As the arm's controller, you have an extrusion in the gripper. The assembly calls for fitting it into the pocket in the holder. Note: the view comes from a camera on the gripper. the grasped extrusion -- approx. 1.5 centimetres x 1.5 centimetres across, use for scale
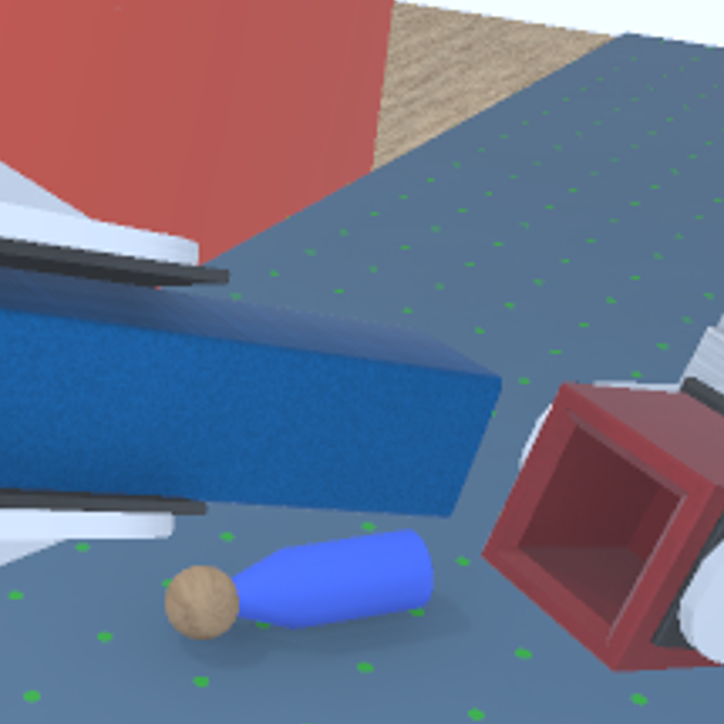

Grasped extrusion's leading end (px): (430, 421)
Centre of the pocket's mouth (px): (584, 524)
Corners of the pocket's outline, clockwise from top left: (567, 424), (671, 498), (602, 627), (508, 547)
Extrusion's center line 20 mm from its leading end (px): (265, 403)
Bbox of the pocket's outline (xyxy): [508, 424, 671, 627]
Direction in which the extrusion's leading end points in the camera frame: [0.88, 0.04, 0.48]
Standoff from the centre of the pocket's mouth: 21 mm
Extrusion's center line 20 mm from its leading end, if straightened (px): (268, 411)
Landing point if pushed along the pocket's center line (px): (578, 431)
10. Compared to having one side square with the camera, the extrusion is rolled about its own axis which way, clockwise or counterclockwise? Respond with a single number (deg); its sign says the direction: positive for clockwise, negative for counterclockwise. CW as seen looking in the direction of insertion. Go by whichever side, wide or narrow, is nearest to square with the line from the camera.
19
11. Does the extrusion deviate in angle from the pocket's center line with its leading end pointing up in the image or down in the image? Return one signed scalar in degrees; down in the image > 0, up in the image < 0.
2
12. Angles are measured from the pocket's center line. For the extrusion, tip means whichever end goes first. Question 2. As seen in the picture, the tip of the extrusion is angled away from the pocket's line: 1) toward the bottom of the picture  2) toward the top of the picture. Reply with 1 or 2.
1
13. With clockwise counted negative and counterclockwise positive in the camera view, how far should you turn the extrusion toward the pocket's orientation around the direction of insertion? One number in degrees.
-5°
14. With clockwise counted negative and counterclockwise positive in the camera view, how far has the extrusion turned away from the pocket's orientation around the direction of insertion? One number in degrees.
+5°
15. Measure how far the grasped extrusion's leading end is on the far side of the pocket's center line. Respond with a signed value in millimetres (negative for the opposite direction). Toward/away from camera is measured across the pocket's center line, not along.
2
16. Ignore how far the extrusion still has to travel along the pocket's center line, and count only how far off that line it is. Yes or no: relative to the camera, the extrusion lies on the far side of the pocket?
Yes
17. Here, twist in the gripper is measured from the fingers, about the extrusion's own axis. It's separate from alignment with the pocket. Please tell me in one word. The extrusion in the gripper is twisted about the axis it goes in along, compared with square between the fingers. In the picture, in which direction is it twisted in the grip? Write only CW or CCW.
CW
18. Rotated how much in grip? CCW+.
-19°
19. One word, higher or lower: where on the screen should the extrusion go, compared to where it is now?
lower
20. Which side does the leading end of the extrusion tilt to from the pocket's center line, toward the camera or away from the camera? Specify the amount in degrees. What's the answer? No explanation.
1° toward
